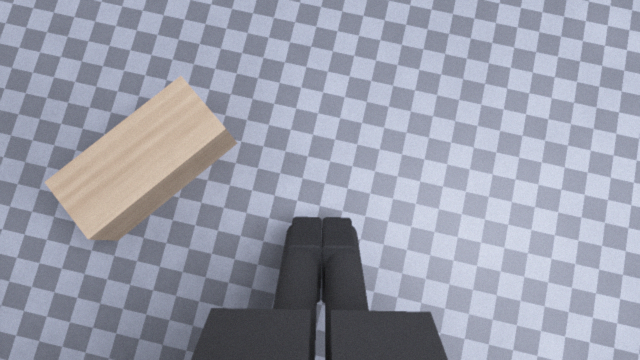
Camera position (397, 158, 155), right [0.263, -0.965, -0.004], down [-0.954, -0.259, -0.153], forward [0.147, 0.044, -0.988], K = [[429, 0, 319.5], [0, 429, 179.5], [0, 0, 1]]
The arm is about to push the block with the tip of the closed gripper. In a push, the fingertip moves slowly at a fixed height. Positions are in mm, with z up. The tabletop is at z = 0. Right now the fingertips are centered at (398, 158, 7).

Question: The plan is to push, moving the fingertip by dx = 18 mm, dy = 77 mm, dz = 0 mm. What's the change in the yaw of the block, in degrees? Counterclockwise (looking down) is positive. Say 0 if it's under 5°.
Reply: 49
